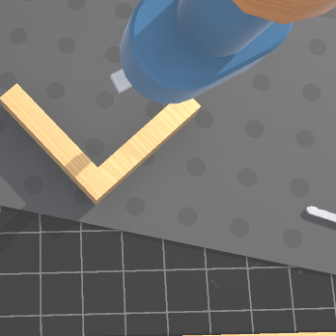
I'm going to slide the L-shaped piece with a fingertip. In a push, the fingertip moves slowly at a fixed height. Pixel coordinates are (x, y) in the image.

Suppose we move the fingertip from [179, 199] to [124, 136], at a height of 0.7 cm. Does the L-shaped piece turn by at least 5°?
Yes.
